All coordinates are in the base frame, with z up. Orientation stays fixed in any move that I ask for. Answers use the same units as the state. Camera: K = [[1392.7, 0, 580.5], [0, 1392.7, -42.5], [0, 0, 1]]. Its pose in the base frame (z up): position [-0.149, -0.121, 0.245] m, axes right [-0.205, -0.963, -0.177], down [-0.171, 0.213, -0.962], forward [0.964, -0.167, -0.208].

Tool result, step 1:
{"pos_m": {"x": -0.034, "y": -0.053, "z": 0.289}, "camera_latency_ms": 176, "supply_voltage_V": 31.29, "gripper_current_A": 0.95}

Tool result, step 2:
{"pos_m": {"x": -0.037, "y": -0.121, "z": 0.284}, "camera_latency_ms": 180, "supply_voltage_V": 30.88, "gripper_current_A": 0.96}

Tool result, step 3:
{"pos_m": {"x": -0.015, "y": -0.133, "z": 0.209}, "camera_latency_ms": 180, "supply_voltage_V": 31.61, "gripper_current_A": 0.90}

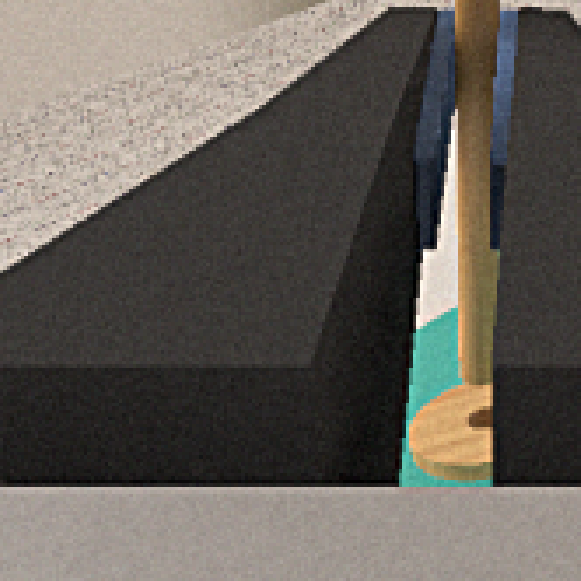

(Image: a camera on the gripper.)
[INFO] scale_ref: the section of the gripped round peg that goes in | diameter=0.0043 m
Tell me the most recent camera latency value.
180 ms
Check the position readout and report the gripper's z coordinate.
0.209 m
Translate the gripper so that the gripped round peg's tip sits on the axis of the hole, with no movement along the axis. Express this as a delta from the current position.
{"x": 0.001, "y": 0.000, "z": 0.000}
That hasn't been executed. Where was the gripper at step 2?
{"x": -0.037, "y": -0.121, "z": 0.284}
